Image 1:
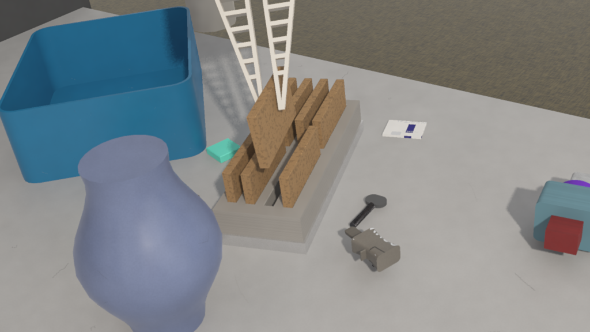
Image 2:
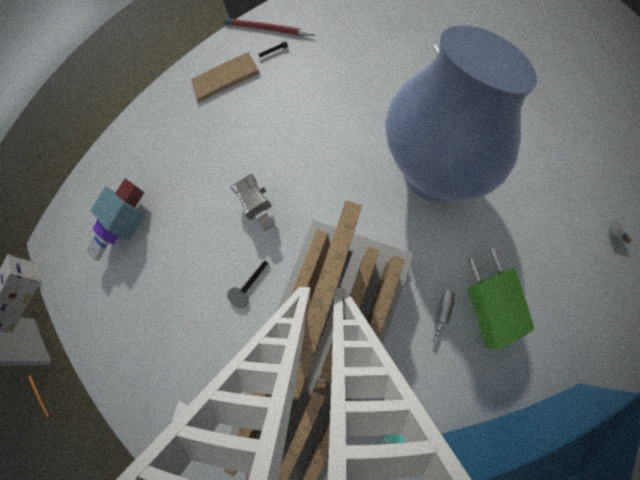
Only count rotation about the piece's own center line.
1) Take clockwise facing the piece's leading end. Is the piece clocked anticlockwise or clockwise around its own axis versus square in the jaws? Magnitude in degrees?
Anticlockwise, 17°

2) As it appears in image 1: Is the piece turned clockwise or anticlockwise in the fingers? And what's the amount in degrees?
Clockwise, 17°
